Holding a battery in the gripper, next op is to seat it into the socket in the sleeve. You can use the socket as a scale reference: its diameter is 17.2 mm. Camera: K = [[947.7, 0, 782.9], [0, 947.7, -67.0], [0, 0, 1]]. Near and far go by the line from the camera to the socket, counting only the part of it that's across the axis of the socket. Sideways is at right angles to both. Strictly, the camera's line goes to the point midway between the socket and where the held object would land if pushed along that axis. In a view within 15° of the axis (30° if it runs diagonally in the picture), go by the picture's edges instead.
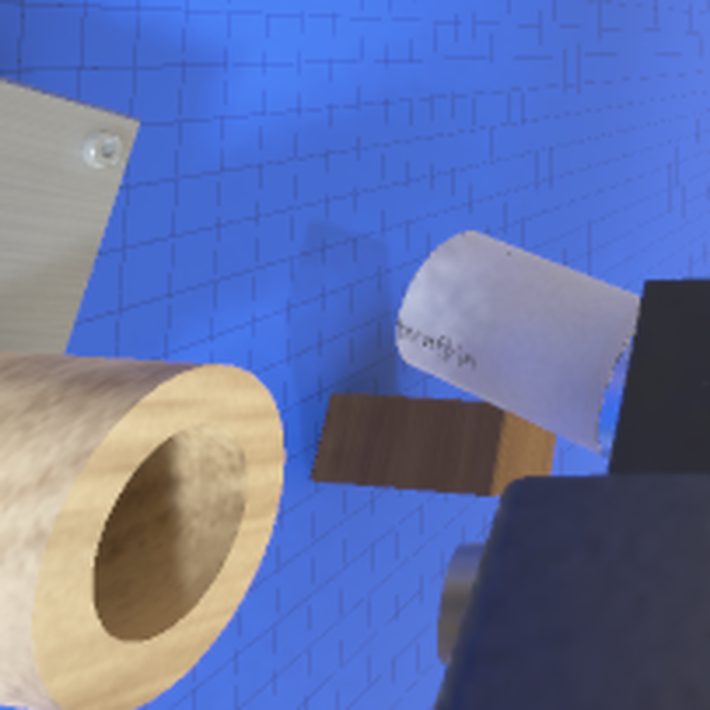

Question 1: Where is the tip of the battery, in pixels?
(445, 296)
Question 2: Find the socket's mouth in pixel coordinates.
(177, 527)
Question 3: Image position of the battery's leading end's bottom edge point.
(413, 364)
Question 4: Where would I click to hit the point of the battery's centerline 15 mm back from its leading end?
(558, 345)
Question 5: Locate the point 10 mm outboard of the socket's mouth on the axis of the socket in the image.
(270, 536)
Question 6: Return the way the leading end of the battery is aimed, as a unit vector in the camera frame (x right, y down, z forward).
[-0.91, -0.19, 0.38]
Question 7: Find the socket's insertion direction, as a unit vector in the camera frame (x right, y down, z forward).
[-0.98, 0.04, 0.21]
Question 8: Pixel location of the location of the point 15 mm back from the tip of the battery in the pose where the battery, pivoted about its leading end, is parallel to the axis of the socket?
(574, 301)
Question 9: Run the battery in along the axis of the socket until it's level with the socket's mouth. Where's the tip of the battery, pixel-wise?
(309, 290)
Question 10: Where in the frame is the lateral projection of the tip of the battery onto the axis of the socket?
(337, 543)
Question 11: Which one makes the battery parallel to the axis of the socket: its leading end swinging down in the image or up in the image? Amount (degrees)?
17° down
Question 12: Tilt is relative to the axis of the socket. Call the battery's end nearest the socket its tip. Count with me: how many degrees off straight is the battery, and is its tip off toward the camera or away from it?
3 degrees, away from the camera.
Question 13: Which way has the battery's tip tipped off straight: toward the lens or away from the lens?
Away from the lens, by 3°.
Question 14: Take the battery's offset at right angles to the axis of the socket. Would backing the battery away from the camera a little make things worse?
Yes
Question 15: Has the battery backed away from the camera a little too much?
Yes
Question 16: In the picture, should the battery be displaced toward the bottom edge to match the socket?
Yes
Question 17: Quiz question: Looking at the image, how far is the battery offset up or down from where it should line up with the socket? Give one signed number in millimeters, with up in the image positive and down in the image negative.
+21.9 mm
